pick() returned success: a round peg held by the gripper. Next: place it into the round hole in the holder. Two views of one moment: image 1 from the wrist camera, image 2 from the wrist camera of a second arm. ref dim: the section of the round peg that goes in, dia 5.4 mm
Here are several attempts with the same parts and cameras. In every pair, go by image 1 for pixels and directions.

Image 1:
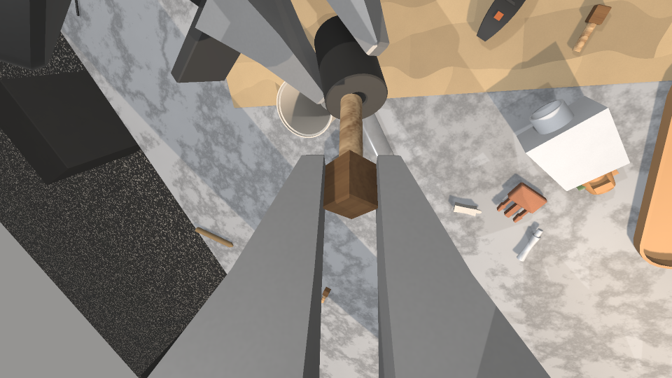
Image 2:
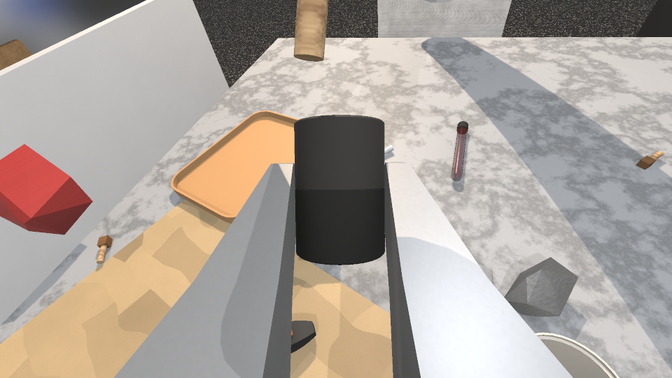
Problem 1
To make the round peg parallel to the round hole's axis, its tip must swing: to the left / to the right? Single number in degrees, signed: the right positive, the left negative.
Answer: -10
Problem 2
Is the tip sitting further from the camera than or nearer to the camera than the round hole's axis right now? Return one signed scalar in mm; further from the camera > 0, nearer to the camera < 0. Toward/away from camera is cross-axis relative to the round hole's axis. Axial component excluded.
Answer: -11
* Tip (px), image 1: [351, 101]
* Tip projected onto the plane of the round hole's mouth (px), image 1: [344, 74]
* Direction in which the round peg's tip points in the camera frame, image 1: [0.03, -0.87, 0.50]

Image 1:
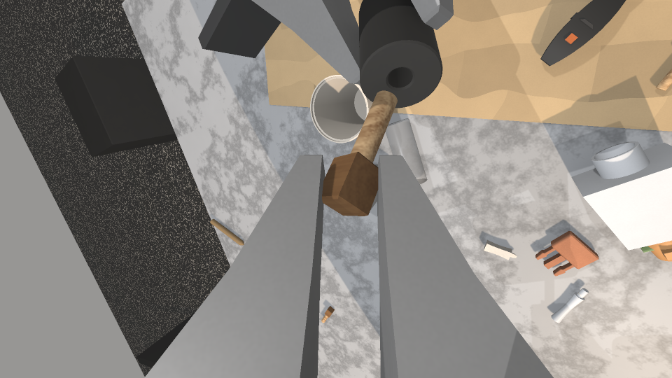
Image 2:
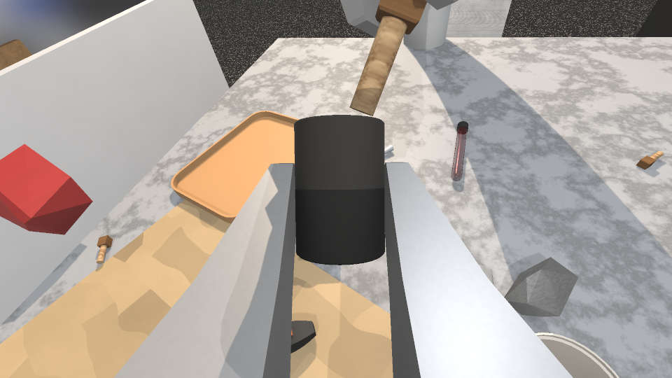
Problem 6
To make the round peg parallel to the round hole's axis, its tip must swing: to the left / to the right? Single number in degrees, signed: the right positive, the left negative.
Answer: -22
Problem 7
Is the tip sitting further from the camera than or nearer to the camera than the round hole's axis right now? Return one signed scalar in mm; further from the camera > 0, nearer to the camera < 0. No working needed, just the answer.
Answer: 3
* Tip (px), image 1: [386, 98]
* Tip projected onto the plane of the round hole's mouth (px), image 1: [386, 92]
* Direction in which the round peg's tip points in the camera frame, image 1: [0.38, -0.86, 0.34]
